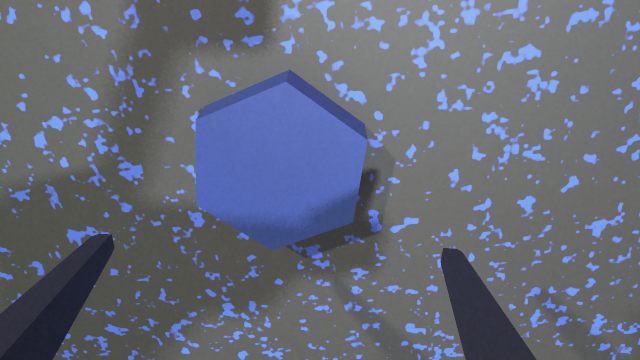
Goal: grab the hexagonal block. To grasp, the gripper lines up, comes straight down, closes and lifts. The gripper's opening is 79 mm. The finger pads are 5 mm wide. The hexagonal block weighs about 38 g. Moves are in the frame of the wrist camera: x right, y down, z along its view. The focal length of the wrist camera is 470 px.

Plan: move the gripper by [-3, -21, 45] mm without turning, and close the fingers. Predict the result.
The fingers miss it, and close on air.

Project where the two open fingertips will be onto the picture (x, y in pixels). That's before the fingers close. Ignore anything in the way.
[163, 162] and [397, 172]
